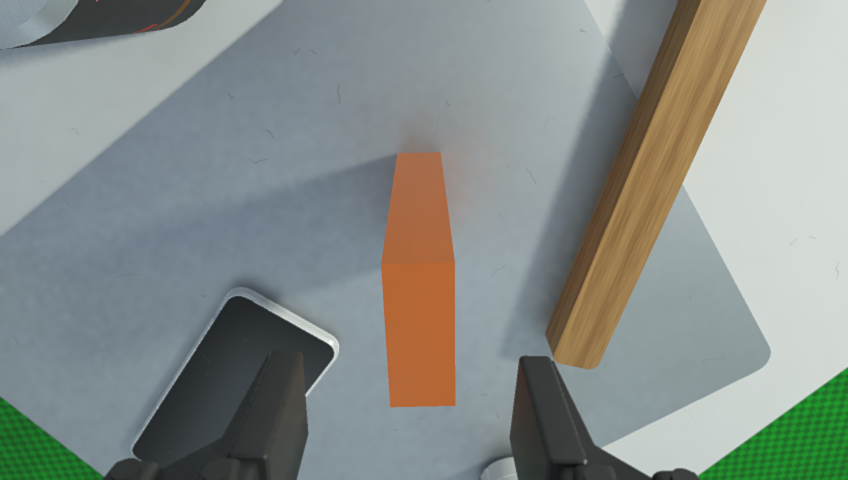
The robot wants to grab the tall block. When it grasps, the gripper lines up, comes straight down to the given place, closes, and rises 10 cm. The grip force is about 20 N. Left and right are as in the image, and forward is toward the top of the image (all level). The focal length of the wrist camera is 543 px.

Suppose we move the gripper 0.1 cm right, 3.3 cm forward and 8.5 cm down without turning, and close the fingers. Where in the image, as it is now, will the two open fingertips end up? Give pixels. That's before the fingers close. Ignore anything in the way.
(347, 161) and (486, 165)

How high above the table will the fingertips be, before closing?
8.4 cm

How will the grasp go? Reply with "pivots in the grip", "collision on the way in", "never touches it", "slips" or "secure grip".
never touches it
